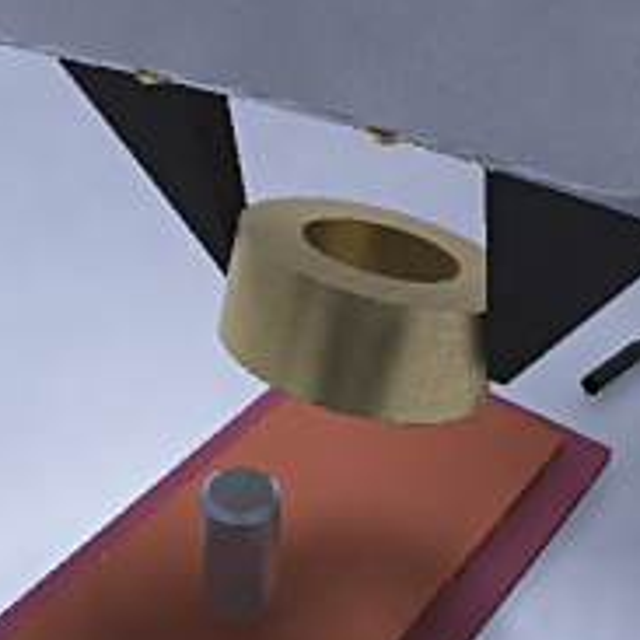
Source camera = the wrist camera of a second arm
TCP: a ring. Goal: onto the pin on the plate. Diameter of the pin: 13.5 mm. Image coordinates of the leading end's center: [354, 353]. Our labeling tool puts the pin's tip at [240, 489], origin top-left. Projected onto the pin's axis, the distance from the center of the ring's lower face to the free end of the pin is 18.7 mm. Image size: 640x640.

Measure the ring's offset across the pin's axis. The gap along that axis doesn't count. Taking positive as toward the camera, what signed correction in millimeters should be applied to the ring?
+12.8 mm
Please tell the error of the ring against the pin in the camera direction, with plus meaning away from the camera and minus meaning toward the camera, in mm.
+12.8 mm
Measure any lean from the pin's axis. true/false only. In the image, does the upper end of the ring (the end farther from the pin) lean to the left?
false
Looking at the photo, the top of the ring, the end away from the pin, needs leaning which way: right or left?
left
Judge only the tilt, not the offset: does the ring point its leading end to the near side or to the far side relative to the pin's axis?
Near side
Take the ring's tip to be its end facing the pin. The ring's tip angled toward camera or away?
toward
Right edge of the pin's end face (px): [273, 490]
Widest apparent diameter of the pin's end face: 65 px
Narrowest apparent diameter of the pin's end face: 45 px
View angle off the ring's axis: 66 degrees
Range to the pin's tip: 18.1 cm
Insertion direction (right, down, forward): [0.05, 0.70, 0.71]
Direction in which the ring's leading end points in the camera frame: [-0.17, 0.81, 0.56]
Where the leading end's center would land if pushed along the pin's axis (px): [348, 440]
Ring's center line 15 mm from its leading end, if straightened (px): [359, 275]
